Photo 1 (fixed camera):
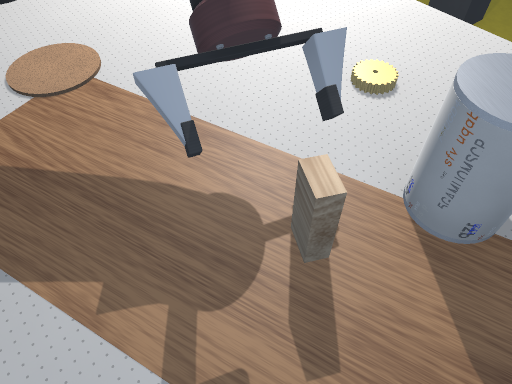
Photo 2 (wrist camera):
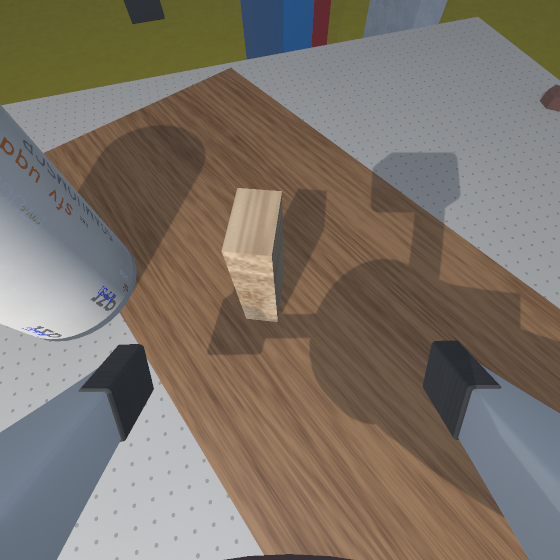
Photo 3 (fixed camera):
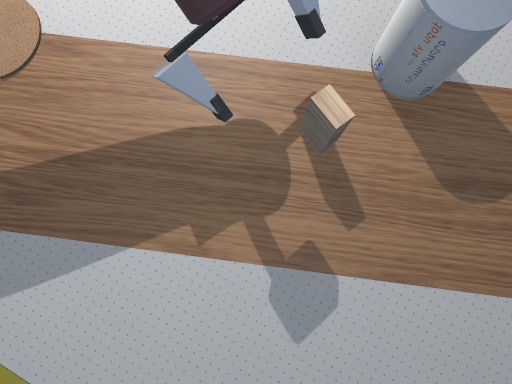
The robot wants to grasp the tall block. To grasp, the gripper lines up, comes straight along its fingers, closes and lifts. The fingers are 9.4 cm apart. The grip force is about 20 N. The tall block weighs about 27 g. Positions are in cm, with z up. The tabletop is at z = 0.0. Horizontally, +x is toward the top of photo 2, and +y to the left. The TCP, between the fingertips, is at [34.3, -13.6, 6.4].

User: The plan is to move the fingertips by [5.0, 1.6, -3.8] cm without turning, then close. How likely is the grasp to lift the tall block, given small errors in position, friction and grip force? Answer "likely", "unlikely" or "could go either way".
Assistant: likely

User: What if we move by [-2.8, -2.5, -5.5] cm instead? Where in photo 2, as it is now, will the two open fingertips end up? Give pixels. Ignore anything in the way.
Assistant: [239, 451] and [444, 450]

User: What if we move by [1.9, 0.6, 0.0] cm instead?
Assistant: [145, 315] and [399, 311]

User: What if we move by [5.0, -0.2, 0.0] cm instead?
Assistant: [179, 246] and [404, 242]
